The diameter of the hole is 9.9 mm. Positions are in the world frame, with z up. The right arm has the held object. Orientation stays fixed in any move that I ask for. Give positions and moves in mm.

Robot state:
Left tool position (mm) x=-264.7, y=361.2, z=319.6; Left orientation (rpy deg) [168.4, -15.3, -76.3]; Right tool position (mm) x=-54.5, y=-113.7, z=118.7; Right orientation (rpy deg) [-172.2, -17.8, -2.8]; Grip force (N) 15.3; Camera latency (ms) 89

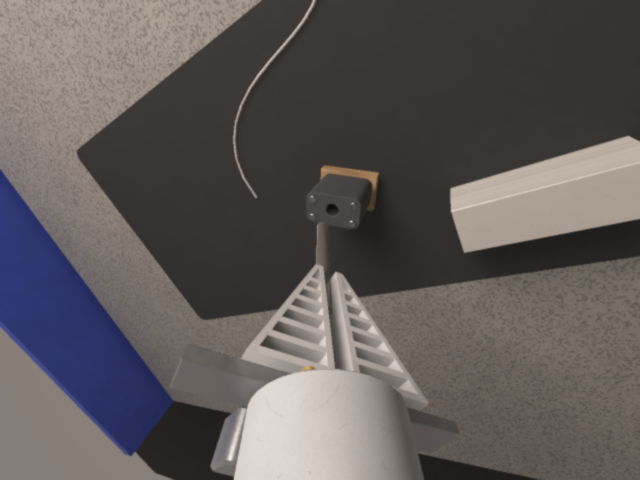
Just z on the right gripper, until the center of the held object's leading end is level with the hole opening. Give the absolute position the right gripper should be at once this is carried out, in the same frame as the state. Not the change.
x=-54.5, y=-113.7, z=106.5

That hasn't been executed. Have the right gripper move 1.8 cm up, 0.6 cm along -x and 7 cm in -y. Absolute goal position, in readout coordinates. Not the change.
x=-60.5, y=-183.7, z=136.7
